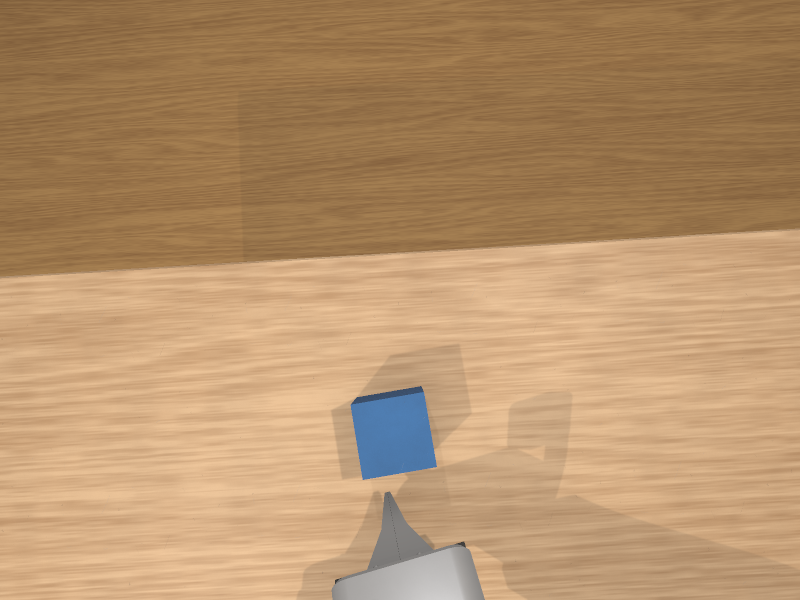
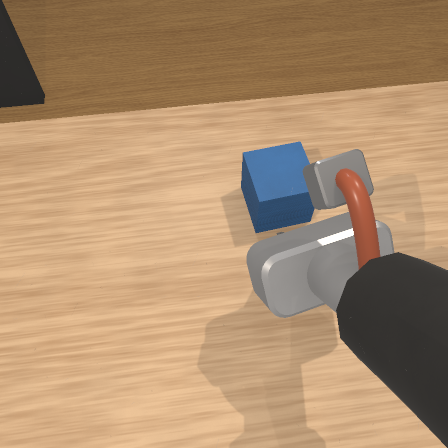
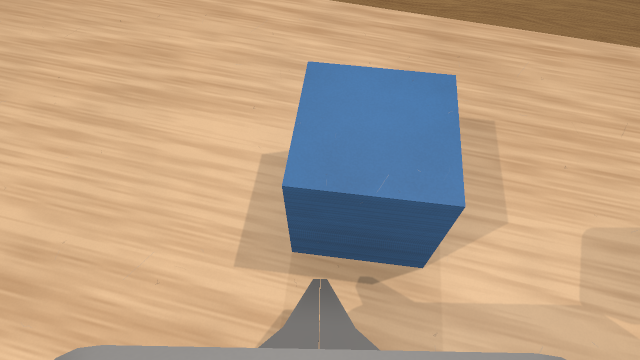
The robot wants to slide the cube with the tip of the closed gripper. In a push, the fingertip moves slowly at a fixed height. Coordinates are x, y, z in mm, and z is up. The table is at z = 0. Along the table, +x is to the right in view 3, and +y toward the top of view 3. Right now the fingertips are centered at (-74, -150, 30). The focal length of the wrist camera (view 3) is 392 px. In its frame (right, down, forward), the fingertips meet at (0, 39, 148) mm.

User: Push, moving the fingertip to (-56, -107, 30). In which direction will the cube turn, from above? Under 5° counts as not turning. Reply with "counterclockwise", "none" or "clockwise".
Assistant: none

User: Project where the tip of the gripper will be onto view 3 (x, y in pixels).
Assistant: (360, 186)

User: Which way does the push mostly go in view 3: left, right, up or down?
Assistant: up

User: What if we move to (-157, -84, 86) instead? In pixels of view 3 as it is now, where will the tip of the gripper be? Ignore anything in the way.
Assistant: (78, 44)

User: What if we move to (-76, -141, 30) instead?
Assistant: (313, 260)

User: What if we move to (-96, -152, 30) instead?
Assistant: (261, 289)

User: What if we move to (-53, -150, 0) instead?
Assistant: (366, 303)

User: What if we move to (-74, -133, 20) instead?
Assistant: (319, 250)

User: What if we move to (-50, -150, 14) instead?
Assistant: (377, 295)

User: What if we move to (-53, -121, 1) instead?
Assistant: (361, 243)
